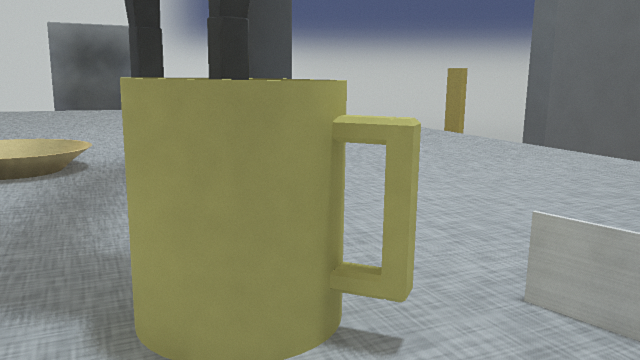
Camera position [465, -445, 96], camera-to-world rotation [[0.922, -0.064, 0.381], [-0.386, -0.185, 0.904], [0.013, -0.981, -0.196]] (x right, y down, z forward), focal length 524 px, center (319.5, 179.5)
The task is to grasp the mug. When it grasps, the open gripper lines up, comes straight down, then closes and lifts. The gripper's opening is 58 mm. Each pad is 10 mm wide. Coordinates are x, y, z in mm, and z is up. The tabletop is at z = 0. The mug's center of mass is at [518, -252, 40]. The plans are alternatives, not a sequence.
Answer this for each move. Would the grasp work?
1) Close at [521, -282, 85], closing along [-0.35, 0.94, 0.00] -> Yes
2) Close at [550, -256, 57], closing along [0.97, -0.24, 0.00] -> Yes
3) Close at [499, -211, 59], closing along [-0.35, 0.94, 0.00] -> Yes
